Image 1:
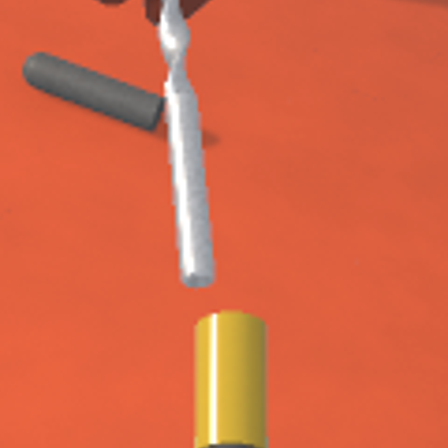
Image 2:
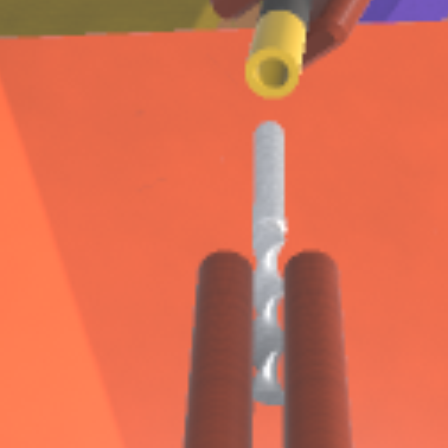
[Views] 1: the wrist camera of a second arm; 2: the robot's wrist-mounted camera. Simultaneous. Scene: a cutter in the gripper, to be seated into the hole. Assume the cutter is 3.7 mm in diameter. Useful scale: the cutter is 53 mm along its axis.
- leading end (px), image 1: [198, 282]
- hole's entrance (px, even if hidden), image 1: [231, 327]
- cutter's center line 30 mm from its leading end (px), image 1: [176, 54]
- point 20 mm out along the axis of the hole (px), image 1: [231, 163]
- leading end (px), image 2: [269, 132]
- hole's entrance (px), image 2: [272, 73]
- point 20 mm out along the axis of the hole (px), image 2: [258, 139]
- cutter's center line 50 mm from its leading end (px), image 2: [269, 379]
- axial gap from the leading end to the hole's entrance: 7.3 mm
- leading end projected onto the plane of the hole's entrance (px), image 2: [273, 109]
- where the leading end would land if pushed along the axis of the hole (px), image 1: [198, 343]
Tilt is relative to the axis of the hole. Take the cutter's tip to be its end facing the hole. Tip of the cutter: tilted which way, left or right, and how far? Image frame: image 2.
5° to the left
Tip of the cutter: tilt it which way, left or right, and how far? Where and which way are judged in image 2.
5° to the right
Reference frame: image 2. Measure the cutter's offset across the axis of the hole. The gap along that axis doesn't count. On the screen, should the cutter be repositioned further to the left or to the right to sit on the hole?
It should be repositioned further to the left.
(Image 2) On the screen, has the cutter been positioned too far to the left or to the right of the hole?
It has been positioned too far to the right.
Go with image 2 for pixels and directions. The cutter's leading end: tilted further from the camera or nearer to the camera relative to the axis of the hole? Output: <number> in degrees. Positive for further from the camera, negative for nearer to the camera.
-2
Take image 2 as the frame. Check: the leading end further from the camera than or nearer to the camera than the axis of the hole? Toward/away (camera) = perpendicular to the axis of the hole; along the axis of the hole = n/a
further
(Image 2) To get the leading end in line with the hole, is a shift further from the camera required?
no
